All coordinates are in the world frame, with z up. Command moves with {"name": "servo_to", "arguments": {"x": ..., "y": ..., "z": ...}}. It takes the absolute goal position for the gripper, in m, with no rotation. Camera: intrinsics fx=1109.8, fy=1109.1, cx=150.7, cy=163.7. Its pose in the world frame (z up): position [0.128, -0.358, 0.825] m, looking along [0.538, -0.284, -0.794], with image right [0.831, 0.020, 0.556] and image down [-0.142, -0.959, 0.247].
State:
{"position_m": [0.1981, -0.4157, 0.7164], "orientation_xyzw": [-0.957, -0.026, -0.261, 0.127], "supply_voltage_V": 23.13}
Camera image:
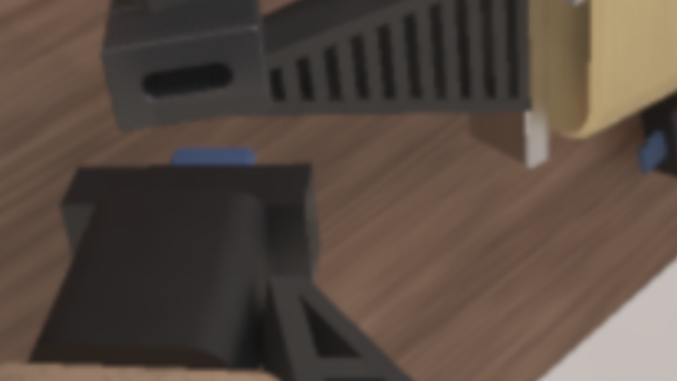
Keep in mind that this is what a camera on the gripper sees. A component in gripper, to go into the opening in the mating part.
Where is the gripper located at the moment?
[0.1981, -0.4157, 0.7164]

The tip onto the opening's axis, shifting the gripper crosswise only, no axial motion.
{"name": "servo_to", "arguments": {"x": 0.1932, "y": -0.4096, "z": 0.7150}}

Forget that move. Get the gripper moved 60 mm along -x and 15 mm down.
{"name": "servo_to", "arguments": {"x": 0.1381, "y": -0.4157, "z": 0.7014}}
